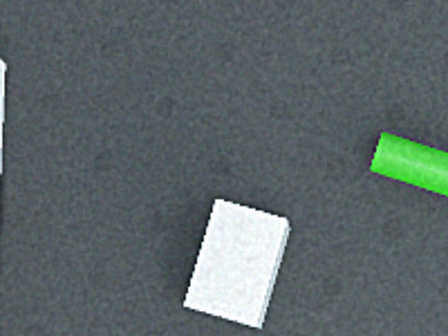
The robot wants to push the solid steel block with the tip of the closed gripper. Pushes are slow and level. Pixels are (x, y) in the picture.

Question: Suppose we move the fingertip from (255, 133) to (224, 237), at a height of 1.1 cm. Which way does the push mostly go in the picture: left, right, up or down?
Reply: down

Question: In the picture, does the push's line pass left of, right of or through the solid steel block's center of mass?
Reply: Left of it

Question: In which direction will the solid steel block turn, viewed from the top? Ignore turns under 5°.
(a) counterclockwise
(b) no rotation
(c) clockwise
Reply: a
